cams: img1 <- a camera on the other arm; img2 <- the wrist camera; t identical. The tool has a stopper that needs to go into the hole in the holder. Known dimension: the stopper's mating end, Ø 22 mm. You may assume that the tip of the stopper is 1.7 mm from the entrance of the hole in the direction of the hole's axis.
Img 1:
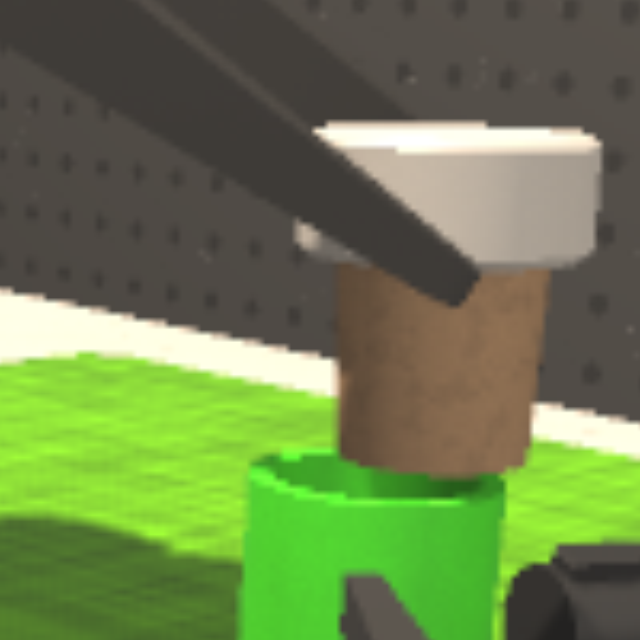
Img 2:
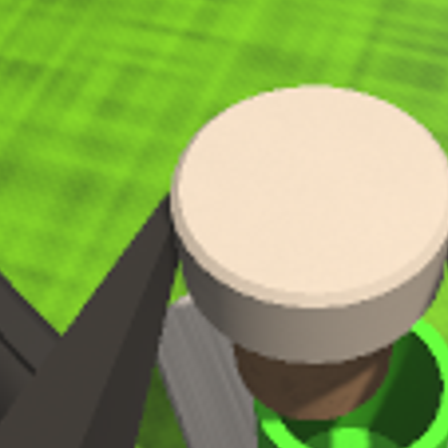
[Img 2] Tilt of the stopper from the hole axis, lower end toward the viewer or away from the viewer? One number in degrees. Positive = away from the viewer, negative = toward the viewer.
1
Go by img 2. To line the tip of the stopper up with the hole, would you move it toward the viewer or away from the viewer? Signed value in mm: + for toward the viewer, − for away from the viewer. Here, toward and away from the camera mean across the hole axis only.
3.8
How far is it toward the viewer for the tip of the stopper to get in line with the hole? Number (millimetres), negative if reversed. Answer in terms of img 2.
3.8
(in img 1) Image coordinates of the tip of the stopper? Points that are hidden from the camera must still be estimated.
(431, 455)
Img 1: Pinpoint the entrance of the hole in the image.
(376, 475)
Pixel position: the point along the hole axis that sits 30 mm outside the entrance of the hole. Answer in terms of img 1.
(398, 190)
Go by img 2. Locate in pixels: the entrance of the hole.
(356, 383)
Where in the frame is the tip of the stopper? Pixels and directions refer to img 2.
(313, 350)
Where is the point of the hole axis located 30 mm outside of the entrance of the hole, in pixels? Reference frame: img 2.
(366, 240)
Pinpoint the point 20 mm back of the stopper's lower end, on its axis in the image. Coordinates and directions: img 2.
(313, 260)
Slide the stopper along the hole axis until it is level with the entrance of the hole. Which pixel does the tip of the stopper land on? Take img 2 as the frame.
(313, 357)
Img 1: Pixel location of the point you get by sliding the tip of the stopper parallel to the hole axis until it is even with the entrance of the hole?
(429, 470)
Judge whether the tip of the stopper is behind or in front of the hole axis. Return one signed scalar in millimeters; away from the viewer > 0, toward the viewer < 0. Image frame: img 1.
4.2
